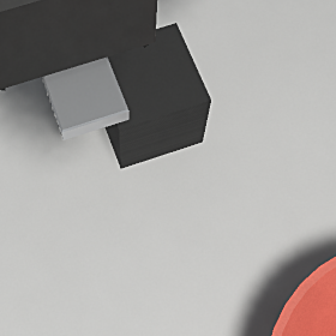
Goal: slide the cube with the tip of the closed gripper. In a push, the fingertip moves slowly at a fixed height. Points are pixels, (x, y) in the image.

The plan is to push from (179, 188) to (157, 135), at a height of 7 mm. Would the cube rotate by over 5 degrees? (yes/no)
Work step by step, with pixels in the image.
In the image, it goes mostly up.
The center of mass is at (147, 97). Projected to the push's height, it's at (147, 112).
The push's line passes through the center of mass.
Pushing up, through the center of mass, slides it with almost no turn.
Answer: no
